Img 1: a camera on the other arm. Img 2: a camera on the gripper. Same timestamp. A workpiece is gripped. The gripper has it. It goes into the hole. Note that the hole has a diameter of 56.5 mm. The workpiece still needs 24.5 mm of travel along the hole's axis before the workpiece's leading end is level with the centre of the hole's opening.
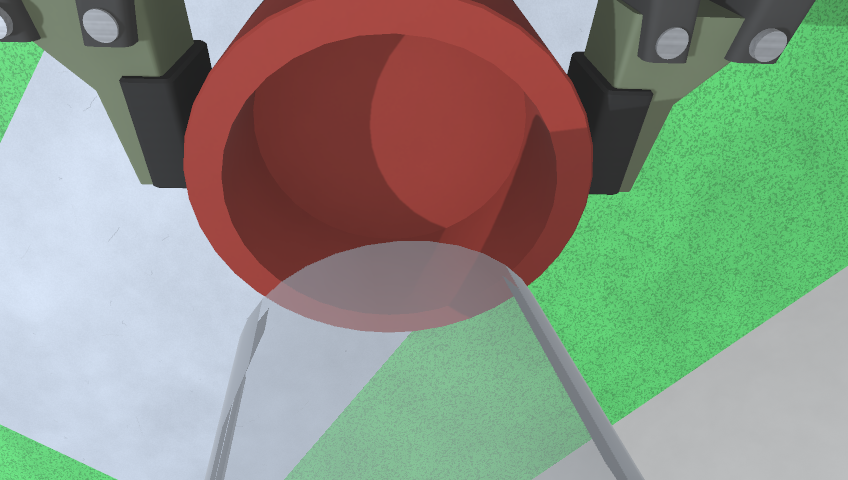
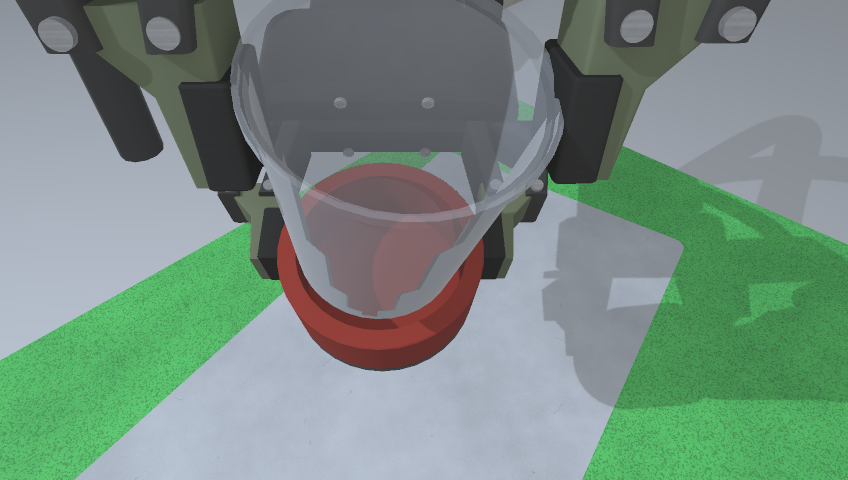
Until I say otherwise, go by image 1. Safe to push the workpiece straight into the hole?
Not yet. Swing the workpiece's back end 7° left, pivoting on its leading end. Shift the workpiece 10.5 mm towards the camera. Then push it straight in.
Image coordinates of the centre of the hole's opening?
(391, 203)
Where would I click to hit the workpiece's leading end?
(394, 357)
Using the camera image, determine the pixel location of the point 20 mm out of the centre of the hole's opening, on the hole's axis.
(392, 285)
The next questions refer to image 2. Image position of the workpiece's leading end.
(378, 242)
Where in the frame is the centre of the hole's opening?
(381, 247)
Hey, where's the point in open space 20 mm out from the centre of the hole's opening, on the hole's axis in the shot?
(378, 217)
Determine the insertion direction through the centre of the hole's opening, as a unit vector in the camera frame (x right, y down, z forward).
[-0.01, 0.45, 0.89]
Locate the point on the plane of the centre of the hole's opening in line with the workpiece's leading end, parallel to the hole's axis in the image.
(381, 276)
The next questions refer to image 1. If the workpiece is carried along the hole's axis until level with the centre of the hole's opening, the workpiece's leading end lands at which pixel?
(393, 249)
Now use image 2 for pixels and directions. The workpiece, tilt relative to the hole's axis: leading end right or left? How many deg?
7° left
